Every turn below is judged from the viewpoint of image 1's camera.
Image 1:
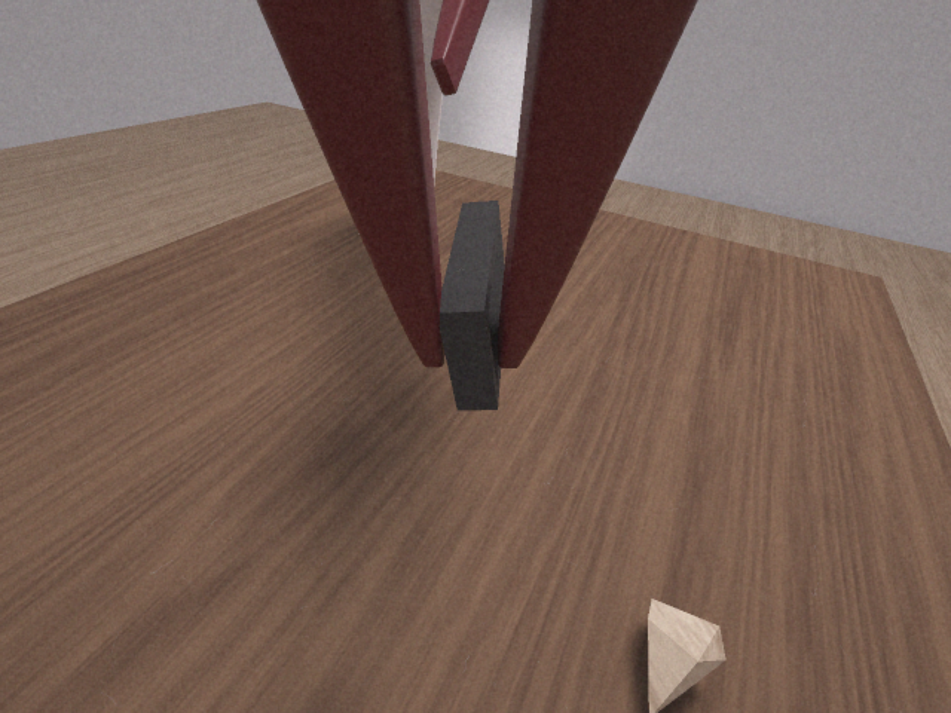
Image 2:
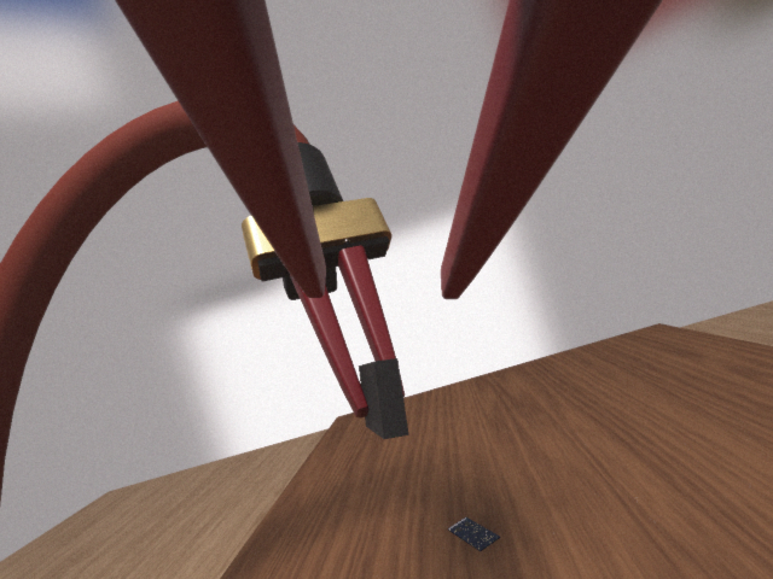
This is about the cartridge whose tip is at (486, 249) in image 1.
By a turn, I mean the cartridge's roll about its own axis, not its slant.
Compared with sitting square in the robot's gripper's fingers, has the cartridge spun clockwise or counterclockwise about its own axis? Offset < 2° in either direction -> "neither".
counterclockwise
